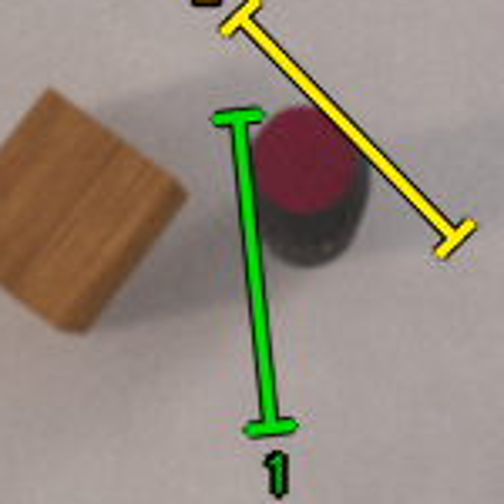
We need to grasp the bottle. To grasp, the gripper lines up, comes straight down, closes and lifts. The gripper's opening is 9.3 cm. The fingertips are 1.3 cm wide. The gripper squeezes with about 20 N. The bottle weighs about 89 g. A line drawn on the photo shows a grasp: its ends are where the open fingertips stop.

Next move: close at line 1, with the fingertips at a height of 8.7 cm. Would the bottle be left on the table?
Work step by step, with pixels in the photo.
Open fingertips: (237, 117) and (270, 427)
Way in: clear.
The fingers overlap it by 2.2 cm from their tips.
They only catch its edge, so the first finger pushes it aside.
Answer: Yes
